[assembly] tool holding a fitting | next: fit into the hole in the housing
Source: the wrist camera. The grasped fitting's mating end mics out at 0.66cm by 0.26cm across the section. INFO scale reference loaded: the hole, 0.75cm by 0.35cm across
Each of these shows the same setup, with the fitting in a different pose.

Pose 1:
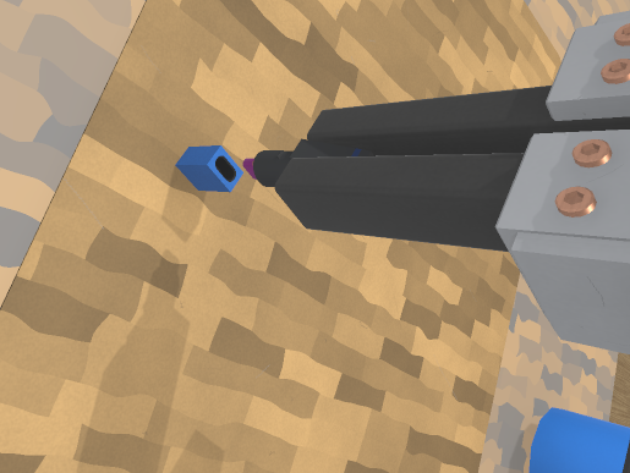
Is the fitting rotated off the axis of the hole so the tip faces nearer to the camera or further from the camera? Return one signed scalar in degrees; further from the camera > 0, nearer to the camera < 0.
0

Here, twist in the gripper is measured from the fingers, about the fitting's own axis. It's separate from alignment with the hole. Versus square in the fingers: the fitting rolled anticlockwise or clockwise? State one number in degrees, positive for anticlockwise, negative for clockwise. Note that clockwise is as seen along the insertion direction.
0

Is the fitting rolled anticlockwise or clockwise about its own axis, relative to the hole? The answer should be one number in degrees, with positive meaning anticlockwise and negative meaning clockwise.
0

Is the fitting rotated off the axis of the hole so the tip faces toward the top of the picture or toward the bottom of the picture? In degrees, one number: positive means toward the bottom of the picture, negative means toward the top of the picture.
0

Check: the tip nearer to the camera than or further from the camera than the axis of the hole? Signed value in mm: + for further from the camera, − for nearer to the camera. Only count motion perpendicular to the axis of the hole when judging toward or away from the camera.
0.0
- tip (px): [250, 168]
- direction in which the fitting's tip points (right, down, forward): [-0.61, 0.00, 0.80]
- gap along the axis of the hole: 9.8 mm

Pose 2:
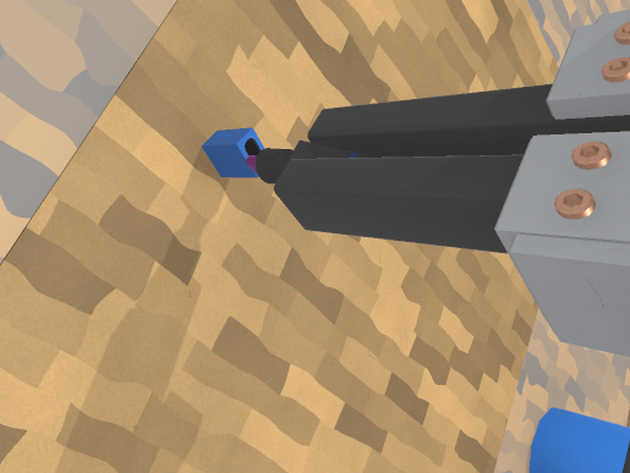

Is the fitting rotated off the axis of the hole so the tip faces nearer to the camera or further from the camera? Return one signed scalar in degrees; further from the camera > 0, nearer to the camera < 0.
3

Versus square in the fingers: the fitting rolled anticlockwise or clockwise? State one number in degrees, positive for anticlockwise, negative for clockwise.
7

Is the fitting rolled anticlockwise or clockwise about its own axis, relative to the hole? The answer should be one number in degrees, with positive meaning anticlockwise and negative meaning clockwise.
16

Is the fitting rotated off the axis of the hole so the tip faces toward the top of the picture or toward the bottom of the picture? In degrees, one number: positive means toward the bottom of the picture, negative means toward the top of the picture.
-2

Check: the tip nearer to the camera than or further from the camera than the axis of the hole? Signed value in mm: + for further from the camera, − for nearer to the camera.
-0.9
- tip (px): [254, 165]
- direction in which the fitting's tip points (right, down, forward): [-0.56, -0.04, 0.83]
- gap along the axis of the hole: 0.8 mm

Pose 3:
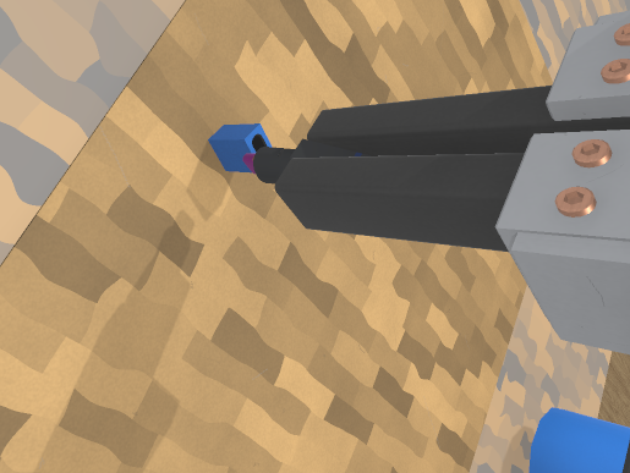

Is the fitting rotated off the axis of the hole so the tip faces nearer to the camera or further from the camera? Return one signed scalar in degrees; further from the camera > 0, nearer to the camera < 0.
2

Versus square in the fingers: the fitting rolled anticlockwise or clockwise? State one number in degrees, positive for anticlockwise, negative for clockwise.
1

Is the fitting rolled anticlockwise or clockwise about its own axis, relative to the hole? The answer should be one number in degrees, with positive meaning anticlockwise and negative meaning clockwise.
11

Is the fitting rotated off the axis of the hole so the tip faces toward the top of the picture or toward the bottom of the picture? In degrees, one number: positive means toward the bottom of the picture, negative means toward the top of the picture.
-1

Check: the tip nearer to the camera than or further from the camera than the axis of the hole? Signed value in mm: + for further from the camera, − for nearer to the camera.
-5.2
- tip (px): [250, 163]
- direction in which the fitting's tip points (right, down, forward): [-0.60, -0.06, 0.79]
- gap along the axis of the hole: 1.4 mm

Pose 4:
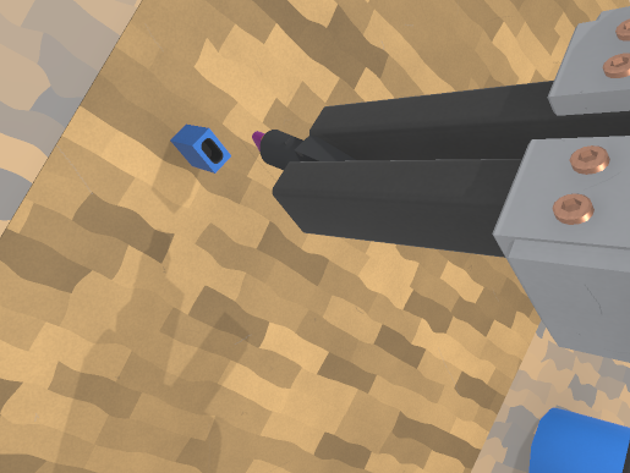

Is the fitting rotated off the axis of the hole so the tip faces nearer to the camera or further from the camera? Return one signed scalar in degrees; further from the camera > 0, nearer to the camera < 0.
-7

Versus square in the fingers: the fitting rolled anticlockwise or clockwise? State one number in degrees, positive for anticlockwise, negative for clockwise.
-2

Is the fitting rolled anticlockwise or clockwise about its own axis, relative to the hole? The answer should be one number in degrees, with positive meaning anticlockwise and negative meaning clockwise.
-3

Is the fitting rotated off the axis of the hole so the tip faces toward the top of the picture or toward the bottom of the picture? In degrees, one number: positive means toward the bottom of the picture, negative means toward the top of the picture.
-7

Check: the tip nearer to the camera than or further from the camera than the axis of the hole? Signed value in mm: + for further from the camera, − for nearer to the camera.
3.2
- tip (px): [258, 141]
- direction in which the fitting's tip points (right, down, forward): [-0.53, -0.29, 0.80]
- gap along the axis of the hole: 16.8 mm

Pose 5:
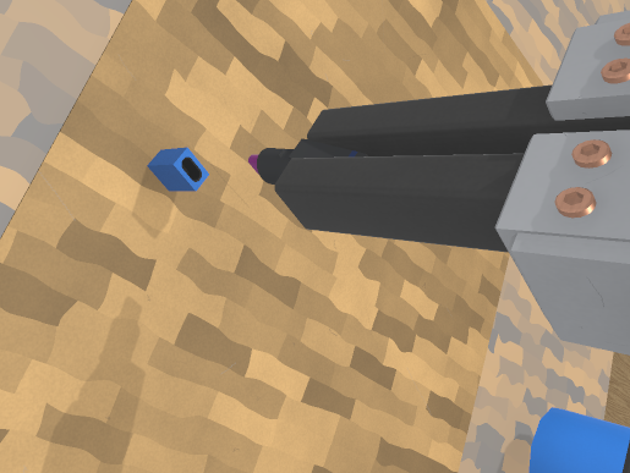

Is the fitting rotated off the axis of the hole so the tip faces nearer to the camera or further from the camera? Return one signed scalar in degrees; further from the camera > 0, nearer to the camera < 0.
4

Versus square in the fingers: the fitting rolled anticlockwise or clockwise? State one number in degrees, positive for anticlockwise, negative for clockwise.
0

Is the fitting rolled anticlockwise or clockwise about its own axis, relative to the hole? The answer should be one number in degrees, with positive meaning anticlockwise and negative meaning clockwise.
3

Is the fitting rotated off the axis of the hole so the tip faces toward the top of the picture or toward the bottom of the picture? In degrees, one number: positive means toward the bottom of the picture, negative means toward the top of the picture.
-4

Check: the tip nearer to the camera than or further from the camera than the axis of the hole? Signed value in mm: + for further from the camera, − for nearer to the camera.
3.1
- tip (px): [256, 165]
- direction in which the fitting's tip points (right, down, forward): [-0.53, -0.04, 0.84]
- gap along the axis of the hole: 24.4 mm

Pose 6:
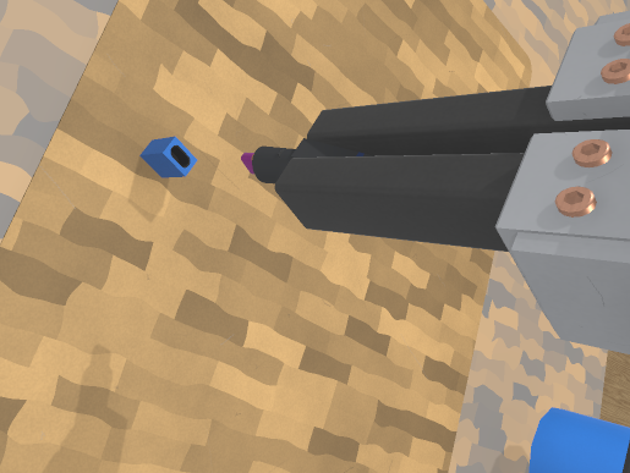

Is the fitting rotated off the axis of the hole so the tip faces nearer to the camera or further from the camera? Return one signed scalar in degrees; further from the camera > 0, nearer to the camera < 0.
-4

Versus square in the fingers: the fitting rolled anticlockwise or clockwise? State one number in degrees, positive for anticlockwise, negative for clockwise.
-1

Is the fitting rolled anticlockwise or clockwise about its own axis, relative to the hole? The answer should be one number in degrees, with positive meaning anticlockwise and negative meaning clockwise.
-1

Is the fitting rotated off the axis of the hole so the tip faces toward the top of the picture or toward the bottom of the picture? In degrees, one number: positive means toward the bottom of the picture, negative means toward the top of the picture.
-6

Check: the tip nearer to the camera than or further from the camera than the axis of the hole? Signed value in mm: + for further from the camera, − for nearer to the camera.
-3.9
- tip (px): [248, 163]
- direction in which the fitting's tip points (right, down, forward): [-0.63, -0.07, 0.77]
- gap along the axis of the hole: 37.1 mm

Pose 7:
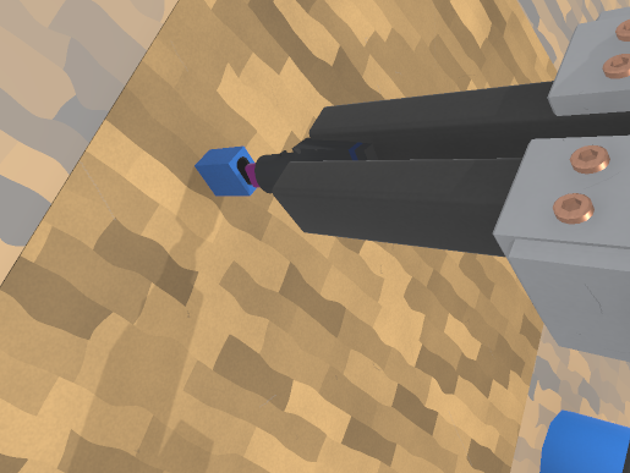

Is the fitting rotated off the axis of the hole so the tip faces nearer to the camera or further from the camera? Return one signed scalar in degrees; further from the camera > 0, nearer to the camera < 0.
1

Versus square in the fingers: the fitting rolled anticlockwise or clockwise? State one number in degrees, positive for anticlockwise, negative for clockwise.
-20

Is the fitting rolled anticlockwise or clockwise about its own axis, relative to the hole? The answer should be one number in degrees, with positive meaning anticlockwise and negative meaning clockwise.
-13

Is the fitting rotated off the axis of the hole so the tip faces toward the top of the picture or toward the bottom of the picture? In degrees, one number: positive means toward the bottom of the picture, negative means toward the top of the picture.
2

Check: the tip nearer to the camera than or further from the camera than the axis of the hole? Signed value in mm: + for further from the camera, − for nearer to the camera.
-0.4
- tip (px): [252, 175]
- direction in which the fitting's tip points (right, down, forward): [-0.58, 0.08, 0.81]
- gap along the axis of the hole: 2.3 mm

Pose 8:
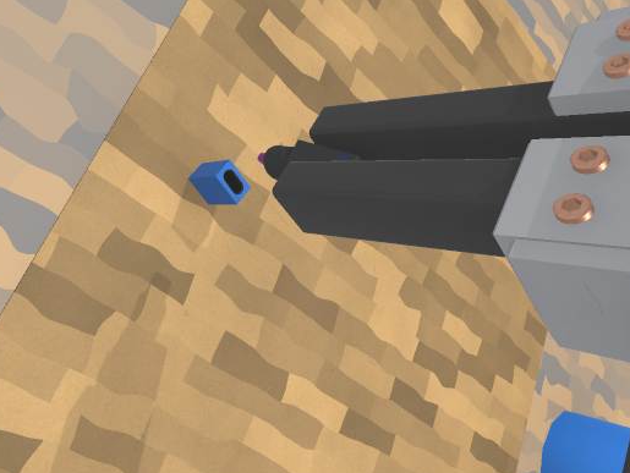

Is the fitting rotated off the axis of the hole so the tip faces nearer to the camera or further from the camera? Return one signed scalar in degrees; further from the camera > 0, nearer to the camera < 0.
10

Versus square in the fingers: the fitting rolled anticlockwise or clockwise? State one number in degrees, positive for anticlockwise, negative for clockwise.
10

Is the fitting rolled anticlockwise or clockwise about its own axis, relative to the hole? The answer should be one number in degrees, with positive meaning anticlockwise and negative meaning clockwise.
17

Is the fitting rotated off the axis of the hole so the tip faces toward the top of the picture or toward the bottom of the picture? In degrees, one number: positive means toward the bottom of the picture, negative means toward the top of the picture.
-7

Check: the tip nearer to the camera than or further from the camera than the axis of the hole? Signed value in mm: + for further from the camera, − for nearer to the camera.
-1.7
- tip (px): [267, 161]
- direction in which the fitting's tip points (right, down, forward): [-0.41, -0.06, 0.91]
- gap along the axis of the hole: 17.5 mm
